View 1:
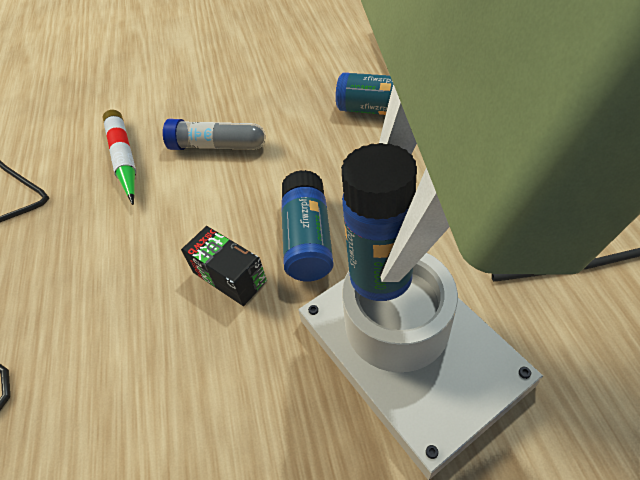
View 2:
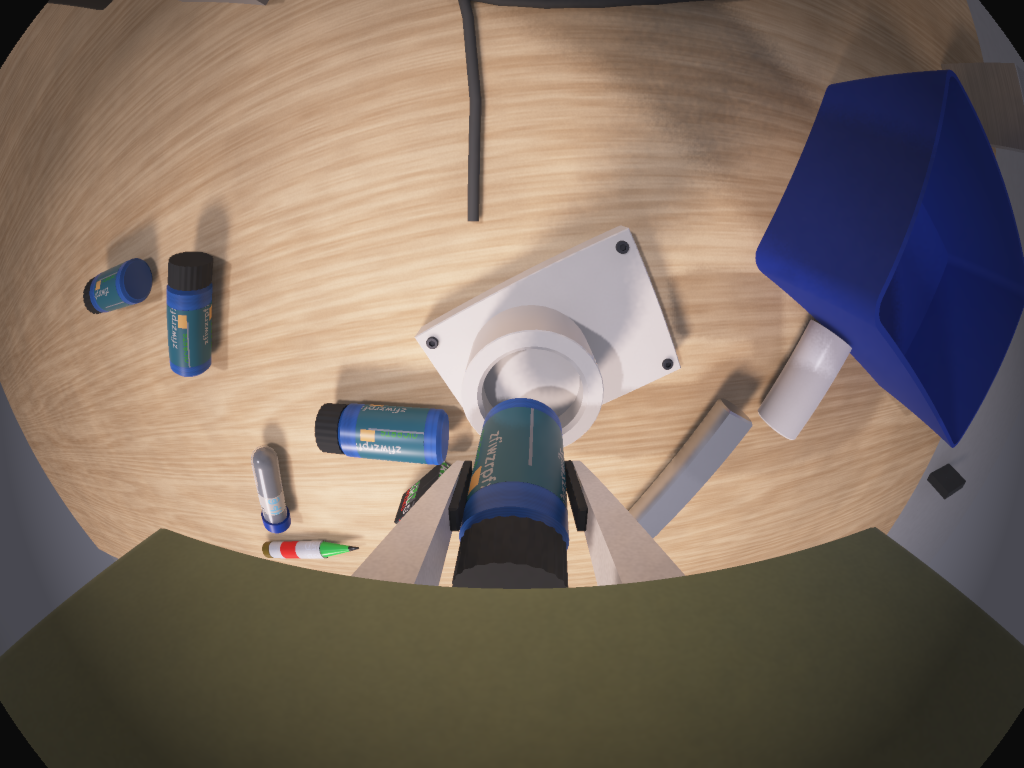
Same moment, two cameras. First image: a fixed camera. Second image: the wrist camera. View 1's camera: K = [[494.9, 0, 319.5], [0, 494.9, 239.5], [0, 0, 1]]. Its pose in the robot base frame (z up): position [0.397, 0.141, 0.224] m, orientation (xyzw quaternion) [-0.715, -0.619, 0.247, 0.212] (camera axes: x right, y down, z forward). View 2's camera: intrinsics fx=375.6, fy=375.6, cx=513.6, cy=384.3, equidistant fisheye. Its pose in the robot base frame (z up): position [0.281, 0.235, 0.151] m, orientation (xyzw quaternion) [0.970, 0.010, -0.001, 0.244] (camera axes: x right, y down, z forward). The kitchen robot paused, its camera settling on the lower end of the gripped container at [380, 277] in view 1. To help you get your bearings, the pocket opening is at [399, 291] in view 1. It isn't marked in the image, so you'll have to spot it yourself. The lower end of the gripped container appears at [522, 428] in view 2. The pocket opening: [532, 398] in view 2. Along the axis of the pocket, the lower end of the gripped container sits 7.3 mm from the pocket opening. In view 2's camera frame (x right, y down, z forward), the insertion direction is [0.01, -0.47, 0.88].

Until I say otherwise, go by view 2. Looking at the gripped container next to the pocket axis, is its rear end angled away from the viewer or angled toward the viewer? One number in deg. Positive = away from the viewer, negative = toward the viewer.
0

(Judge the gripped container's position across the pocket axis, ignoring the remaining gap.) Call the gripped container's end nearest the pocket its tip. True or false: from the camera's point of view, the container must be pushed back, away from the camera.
False

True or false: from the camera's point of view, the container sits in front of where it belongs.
False

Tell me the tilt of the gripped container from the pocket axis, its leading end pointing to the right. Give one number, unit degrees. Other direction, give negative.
+3

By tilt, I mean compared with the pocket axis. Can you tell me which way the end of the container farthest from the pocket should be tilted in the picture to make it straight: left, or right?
Right

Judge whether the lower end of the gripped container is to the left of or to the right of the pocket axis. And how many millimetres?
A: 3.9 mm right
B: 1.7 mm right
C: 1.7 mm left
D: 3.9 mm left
D

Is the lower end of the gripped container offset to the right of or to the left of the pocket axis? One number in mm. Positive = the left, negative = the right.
+3.9
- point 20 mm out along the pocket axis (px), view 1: [400, 264]
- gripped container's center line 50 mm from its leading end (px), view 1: [379, 191]
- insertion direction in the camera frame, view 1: [0.09, 0.61, 0.79]
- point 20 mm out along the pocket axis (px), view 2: [535, 433]
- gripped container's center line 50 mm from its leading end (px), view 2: [513, 553]
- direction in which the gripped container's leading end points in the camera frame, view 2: [0.06, -0.48, 0.88]
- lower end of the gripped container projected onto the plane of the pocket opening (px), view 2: [522, 416]
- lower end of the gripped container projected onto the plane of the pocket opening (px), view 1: [380, 287]

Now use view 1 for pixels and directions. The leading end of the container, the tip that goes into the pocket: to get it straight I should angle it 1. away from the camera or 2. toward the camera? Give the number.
1

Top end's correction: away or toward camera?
toward
